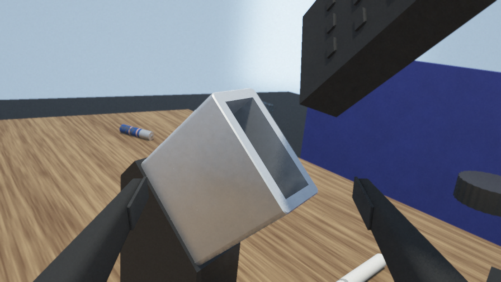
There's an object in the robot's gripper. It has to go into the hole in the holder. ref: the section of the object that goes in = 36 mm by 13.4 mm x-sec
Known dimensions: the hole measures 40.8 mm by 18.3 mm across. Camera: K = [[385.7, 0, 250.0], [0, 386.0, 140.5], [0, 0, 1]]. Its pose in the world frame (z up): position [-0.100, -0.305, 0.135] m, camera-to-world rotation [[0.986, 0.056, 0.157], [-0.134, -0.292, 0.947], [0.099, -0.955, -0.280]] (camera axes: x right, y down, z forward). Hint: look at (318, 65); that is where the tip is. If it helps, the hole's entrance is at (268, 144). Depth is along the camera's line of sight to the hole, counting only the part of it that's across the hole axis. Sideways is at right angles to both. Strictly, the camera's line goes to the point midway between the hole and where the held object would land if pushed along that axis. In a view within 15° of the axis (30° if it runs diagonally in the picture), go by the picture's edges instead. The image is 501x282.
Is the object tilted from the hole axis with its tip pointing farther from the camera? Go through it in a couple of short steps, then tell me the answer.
If it were straight, the object would be seen about 71° from end-on
It's seen about 50° from end-on
Its rear end leans 71 - 50 = 21° closer to the camera, so its tip points farther from the camera
So: yes

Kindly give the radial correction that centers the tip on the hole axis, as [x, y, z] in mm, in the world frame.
[6.0, -4.9, -7.6]

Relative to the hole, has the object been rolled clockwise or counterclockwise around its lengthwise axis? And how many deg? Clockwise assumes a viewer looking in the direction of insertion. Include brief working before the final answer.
Across its tip, its midline runs from (300, 58) to (335, 71)
Matched to the hole, that would run from (304, 70) to (331, 60)
So it's rolled about 39° clockwise
So: clockwise, 39°

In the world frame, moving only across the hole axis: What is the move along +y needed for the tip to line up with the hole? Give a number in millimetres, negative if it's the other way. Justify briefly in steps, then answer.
Move down in the image ≈ 10.7 mm, along [0.66, -0.31, -0.69]
Move farther from the camera ≈ -1.9 mm, along [0.54, 0.83, 0.14]
y: 10.7 × -0.31 + -1.9 × 0.83 = -4.9 mm
So: -4.9

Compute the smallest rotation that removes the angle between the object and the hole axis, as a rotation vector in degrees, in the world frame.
[-12, 9, 15]

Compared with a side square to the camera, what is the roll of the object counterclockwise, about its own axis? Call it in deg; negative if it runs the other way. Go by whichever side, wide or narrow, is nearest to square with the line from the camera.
34

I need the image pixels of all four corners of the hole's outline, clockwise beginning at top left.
(225, 101), (252, 97), (308, 184), (285, 199)

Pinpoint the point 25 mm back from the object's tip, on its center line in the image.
(369, 14)

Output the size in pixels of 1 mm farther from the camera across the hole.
1.4

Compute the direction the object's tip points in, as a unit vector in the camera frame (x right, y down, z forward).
[-0.42, 0.39, 0.82]

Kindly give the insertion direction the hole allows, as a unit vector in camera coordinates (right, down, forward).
[-0.65, 0.52, 0.56]

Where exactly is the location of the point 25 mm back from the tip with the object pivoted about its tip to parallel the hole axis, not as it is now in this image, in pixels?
(382, 11)

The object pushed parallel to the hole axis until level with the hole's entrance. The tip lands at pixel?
(252, 120)
